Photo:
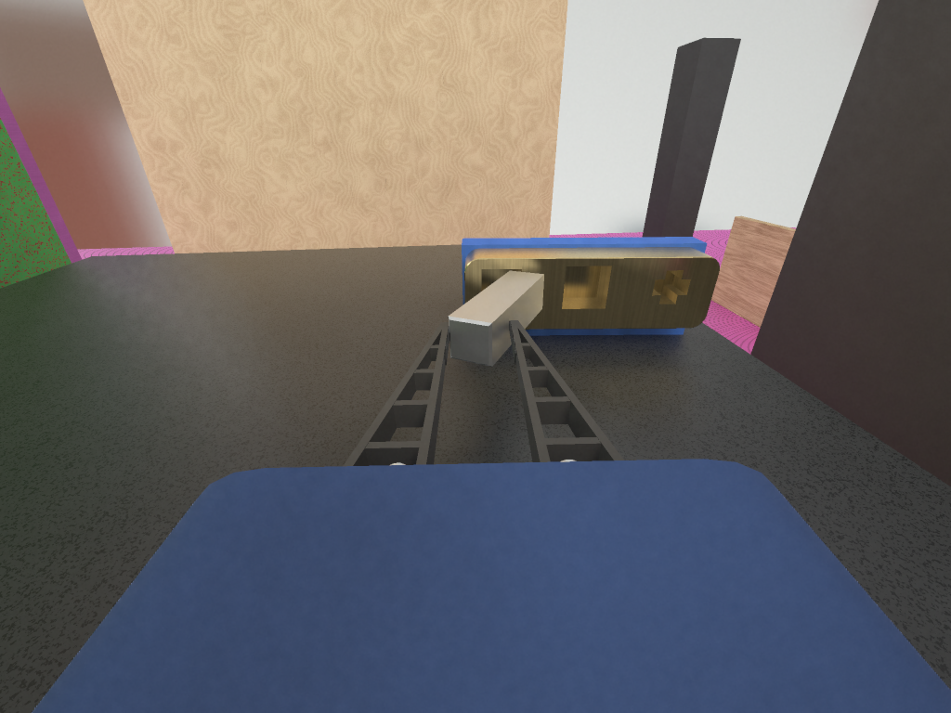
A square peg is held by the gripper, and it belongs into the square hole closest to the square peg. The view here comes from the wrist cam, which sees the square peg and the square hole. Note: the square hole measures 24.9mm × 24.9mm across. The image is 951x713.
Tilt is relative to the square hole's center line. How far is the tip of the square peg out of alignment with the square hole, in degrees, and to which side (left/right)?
24 degrees, right
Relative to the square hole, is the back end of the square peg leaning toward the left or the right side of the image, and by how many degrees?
Toward the left side, 24 degrees
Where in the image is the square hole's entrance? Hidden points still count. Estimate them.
(501, 288)
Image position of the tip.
(526, 289)
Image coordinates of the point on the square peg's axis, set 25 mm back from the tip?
(512, 302)
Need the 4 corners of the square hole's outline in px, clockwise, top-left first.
(481, 269), (522, 269), (520, 307), (481, 307)
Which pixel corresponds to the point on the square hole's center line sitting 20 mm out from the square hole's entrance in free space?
(503, 299)
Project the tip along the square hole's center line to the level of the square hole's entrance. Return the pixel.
(526, 286)
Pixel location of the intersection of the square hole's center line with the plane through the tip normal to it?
(501, 290)
